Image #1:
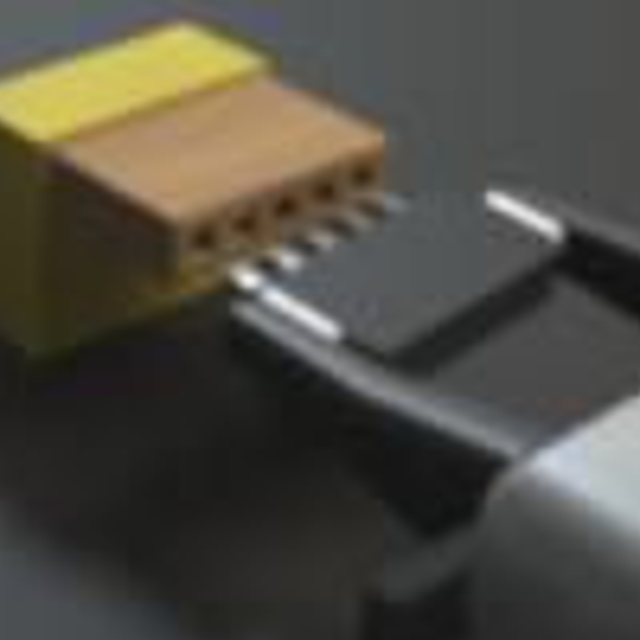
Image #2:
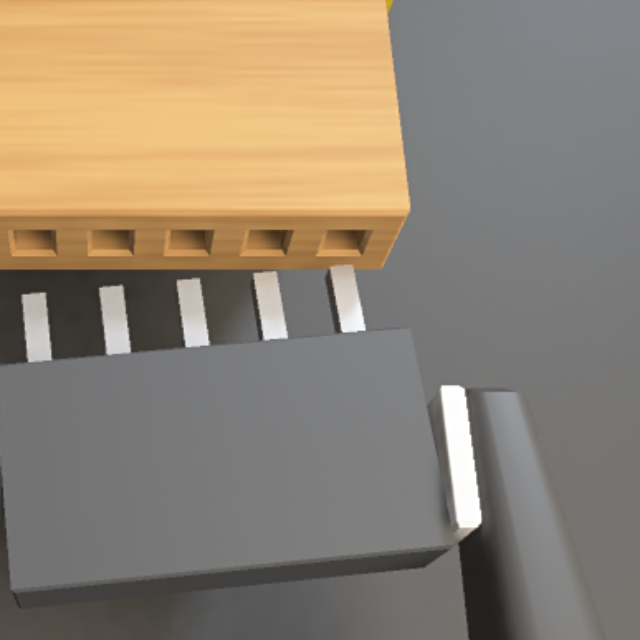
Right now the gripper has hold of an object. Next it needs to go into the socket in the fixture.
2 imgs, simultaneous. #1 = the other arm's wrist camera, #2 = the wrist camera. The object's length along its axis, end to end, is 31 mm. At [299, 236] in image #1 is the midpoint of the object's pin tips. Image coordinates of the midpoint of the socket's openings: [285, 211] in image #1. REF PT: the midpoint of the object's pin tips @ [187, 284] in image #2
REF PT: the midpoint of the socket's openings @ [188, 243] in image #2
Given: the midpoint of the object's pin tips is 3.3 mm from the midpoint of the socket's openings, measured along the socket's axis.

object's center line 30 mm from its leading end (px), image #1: [464, 321]
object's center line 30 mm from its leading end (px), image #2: [227, 565]
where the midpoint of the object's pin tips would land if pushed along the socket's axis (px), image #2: [186, 257]
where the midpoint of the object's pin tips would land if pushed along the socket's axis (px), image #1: [284, 227]
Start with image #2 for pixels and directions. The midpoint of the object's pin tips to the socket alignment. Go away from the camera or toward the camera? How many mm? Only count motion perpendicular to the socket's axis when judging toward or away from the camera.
toward, 2.7 mm
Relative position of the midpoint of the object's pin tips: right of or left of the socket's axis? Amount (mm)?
left, 0.3 mm
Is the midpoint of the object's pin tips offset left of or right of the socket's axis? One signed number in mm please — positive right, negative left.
-0.3
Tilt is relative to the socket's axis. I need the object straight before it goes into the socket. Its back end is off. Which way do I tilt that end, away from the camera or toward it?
Toward the camera.
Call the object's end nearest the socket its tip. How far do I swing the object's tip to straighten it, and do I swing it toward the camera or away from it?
3°, away from the camera
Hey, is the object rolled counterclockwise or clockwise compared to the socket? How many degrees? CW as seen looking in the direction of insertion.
0°
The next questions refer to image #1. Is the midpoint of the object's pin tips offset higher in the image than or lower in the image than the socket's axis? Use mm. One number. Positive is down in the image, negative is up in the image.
2.2
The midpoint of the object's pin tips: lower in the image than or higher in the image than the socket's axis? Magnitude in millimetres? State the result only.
lower, 2.2 mm
